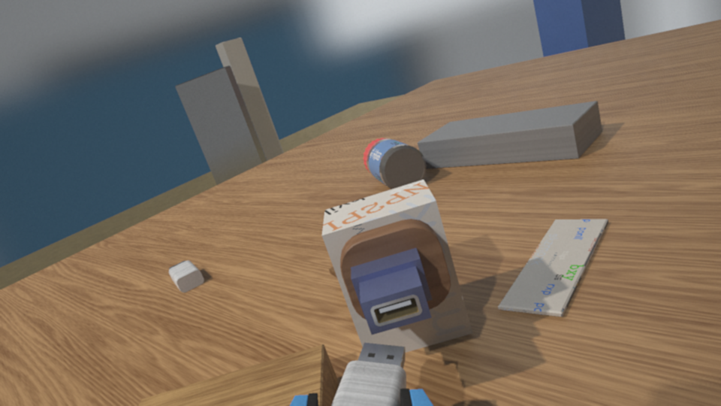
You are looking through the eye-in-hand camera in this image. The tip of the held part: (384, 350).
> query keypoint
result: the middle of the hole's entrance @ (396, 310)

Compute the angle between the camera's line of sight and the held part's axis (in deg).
37
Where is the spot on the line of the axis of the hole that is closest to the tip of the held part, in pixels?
(398, 322)
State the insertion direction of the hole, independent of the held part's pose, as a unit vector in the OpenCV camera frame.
[-0.03, -0.31, 0.95]
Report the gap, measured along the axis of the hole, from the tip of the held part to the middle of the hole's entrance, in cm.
0.7
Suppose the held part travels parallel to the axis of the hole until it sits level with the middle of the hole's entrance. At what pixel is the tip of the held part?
(382, 337)
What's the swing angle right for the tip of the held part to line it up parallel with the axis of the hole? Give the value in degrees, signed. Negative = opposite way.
-15
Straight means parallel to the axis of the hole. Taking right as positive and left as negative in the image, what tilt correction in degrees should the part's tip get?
-15°
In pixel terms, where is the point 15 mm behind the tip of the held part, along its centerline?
(374, 385)
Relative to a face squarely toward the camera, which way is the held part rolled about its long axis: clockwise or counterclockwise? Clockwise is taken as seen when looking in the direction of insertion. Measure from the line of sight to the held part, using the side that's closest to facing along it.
Counterclockwise
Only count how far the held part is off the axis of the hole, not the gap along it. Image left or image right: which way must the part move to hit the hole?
Image right
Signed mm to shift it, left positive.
-5 mm
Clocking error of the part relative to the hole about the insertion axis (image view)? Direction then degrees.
CW 15 deg
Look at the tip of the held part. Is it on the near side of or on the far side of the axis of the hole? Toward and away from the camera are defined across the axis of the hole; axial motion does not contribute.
Far side
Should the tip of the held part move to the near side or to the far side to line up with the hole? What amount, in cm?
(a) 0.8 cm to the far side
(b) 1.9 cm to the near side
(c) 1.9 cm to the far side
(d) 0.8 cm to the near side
d
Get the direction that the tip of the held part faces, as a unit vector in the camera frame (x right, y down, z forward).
[0.22, -0.32, 0.92]
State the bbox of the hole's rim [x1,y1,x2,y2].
[373, 297, 419, 323]
